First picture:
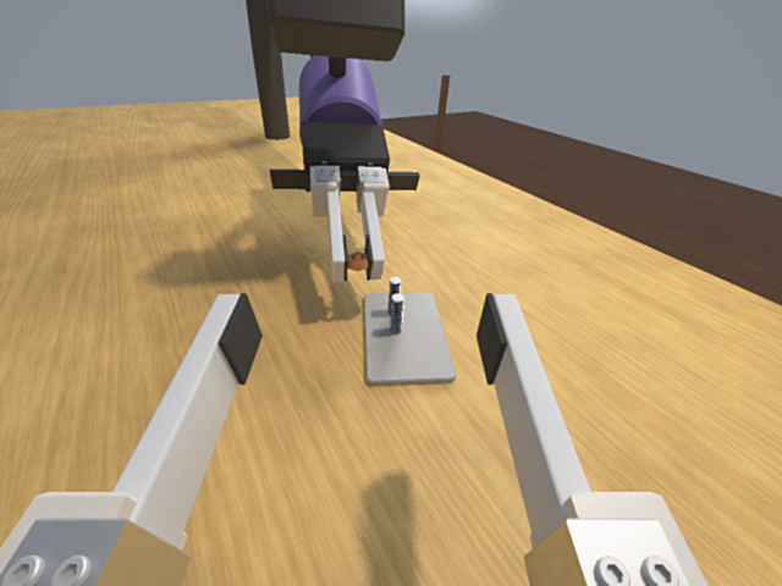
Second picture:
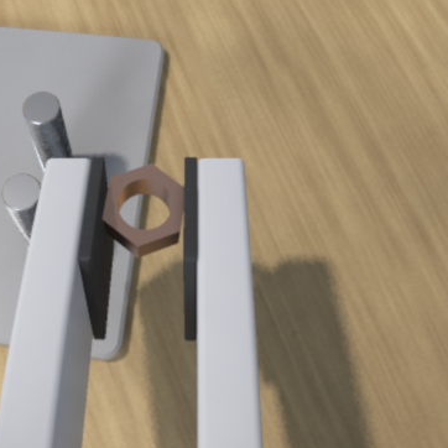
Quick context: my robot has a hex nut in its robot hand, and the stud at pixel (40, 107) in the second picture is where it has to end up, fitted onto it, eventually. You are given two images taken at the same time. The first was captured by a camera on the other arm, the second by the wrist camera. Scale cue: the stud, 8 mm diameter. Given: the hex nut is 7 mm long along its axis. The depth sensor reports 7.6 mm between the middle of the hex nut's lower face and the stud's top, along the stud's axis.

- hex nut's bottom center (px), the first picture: (357, 265)
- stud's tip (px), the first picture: (398, 297)
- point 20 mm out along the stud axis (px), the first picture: (400, 270)
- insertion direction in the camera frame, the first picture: [-0.05, 0.79, 0.61]
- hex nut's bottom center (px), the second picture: (144, 217)
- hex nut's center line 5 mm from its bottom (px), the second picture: (144, 207)
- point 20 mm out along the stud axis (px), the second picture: (24, 48)
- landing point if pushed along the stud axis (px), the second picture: (145, 233)
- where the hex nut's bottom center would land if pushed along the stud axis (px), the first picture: (358, 275)
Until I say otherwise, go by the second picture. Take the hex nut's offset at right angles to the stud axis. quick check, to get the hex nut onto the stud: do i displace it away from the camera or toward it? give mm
away from the camera, 31.2 mm
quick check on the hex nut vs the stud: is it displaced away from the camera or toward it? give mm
toward the camera, 31.2 mm
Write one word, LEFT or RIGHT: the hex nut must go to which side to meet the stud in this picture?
LEFT
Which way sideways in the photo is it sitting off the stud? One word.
right
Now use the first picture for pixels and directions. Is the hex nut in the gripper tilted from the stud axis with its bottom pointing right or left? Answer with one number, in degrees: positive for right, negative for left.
3
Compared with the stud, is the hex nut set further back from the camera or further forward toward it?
Further back
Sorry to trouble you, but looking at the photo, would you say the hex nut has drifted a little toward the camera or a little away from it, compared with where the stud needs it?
away
